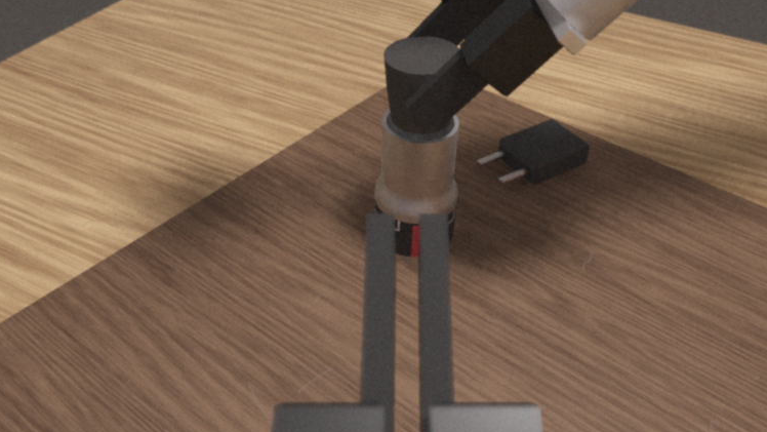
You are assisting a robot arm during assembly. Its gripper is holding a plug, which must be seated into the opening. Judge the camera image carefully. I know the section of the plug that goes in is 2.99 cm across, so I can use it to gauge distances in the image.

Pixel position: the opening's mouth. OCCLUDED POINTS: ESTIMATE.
[420, 121]
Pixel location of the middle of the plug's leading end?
[421, 116]
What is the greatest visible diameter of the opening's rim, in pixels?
68 px
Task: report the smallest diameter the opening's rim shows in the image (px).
38 px
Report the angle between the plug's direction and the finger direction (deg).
43°
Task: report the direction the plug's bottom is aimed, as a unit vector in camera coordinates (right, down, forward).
[0.00, 0.75, 0.66]
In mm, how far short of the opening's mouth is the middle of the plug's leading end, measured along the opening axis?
7.8 mm
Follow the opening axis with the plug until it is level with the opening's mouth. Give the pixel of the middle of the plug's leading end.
[420, 131]
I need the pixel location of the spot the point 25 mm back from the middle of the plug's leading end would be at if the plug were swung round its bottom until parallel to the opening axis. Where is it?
[424, 64]
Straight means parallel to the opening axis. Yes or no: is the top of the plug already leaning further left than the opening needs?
yes
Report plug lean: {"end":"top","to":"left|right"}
{"end":"top","to":"left"}
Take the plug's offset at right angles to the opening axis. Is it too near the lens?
Yes
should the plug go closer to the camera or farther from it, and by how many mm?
farther from the camera, 8.3 mm
